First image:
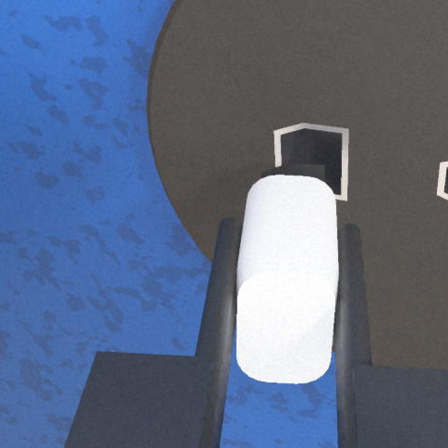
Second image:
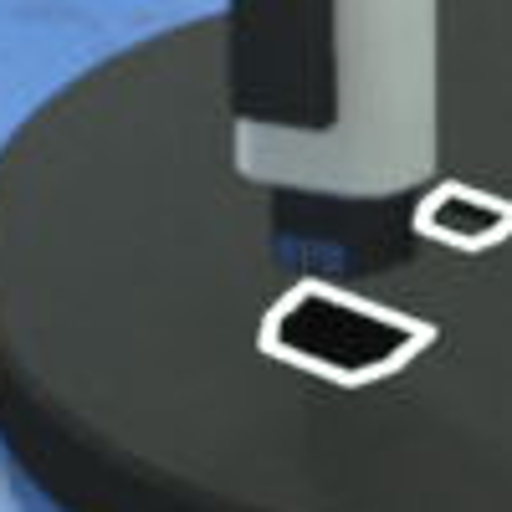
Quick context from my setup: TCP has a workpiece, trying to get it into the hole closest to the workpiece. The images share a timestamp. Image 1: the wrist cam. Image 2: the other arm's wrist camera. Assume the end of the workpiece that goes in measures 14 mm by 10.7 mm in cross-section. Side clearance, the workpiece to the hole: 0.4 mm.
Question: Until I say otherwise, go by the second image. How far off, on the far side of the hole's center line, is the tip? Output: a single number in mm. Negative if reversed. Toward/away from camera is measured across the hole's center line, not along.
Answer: -0.9
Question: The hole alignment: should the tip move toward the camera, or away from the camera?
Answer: away
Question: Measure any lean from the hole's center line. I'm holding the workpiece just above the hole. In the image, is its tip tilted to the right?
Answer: Yes
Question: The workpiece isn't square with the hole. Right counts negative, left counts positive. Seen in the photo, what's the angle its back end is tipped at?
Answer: 4°
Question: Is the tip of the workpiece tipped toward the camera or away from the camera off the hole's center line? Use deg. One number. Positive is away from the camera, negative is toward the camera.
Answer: -17
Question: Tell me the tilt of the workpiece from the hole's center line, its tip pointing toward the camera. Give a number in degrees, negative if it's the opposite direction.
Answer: +17
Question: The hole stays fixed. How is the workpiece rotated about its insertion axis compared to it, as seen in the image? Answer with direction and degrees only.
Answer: clockwise 2 degrees
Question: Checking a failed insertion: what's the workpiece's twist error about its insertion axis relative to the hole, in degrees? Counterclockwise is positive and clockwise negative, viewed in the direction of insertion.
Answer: -2°
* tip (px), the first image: (291, 198)
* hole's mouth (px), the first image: (311, 160)
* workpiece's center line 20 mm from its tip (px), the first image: (288, 264)
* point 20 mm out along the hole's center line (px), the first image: (284, 235)
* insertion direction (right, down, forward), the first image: [0.25, -0.60, 0.76]
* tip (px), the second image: (337, 261)
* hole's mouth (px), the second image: (338, 335)
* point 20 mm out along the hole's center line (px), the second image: (346, 187)
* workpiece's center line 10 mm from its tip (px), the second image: (336, 173)
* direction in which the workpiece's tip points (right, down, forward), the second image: [0.05, 0.92, 0.38]
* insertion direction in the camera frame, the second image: [0.01, 0.77, 0.64]
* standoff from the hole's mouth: 10.8 mm
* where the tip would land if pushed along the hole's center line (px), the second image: (333, 339)
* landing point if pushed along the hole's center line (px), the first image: (305, 159)
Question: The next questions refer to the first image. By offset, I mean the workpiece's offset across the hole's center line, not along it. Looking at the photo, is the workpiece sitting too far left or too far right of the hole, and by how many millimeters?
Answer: Too far left, 1.0 mm
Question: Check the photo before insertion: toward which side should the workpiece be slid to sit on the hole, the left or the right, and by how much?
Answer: The right, 1.0 mm
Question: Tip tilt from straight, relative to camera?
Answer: 15° away from the camera.
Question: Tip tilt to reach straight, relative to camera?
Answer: 15° toward the camera.
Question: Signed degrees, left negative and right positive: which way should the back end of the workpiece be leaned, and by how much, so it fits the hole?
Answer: -9°
